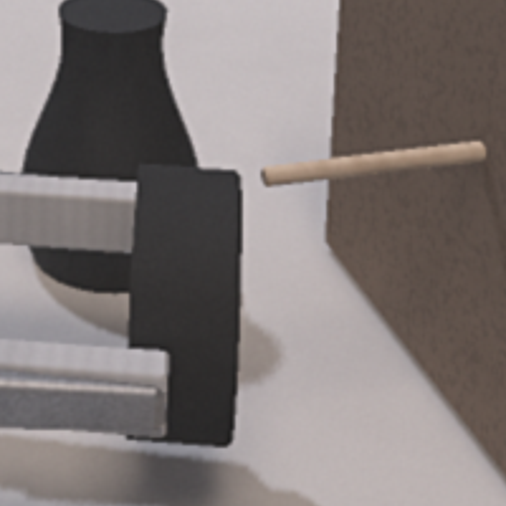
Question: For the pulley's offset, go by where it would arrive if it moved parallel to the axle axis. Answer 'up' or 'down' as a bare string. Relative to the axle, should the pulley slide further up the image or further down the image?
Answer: up
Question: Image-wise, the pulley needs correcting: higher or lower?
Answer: Higher
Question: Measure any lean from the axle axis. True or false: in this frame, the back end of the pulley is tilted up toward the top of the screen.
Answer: True
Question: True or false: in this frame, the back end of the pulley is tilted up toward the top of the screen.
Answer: True
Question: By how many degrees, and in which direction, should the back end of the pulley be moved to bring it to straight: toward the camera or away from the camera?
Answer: 16°, toward the camera
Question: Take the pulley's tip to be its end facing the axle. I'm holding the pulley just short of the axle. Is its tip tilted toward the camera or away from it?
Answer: Toward the camera.
